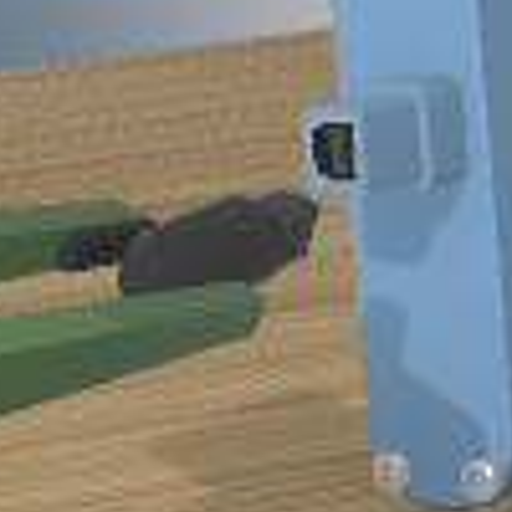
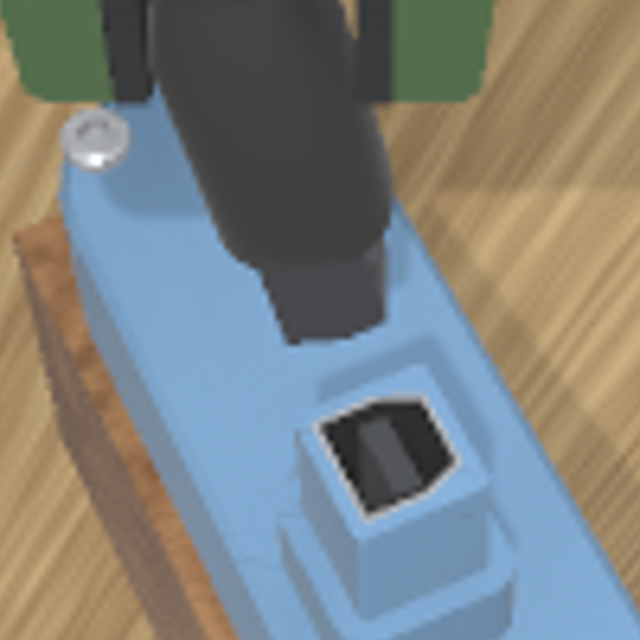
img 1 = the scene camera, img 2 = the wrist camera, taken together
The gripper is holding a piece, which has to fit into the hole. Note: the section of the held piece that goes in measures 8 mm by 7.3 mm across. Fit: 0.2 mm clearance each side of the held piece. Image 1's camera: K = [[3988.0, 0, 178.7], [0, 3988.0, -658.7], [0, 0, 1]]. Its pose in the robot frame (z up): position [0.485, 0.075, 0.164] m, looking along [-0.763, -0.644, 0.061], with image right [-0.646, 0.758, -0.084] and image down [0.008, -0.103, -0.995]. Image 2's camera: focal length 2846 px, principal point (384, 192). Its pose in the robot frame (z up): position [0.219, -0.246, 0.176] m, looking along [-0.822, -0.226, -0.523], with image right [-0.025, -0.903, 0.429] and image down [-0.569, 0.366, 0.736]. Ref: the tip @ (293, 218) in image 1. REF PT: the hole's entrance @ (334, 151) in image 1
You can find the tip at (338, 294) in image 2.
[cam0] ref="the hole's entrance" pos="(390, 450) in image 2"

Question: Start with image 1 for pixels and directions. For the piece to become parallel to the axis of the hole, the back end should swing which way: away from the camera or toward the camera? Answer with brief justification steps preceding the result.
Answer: If it were straight, the piece would be seen about 40° from end-on
It's seen about 33° from end-on
Its back end leans 40 - 33 = 7° toward the camera, so its tip points away from the camera
Final answer: Away

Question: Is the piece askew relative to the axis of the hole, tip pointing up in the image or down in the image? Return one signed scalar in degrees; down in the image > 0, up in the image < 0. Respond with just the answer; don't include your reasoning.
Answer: -4

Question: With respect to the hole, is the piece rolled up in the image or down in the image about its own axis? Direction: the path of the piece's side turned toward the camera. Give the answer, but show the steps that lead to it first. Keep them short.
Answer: Across its tip, its midline runs from (272, 207) to (314, 230)
Matched to the hole, that would run from (271, 218) to (315, 219)
So it's rolled about 25° down in the image
Final answer: Down

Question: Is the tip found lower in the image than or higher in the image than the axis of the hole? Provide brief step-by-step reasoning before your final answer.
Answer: Tip at (293, 218), hole at (334, 151)
Gap along the axis ≈ 10.6 mm
Pushed straight in, it lands at (339, 205)
Its miss has a component of 53.9 px down in the image
Scale that way ≈ 7.16 px/mm
Offset = 53.9 / 7.16 = 7.5 mm
Final answer: Lower
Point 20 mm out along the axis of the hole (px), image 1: (245, 174)
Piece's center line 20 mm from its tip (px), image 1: (219, 250)
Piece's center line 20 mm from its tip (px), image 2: (283, 139)
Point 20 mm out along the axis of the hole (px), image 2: (383, 303)
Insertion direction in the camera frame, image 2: [0.03, 0.57, 0.82]
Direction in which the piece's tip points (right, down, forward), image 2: [0.17, 0.54, 0.83]
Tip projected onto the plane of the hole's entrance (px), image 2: (343, 370)

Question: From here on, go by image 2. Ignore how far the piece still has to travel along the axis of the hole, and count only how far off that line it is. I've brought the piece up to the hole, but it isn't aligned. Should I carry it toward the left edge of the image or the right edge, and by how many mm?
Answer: The right edge, 3.1 mm

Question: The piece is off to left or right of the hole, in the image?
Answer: Left
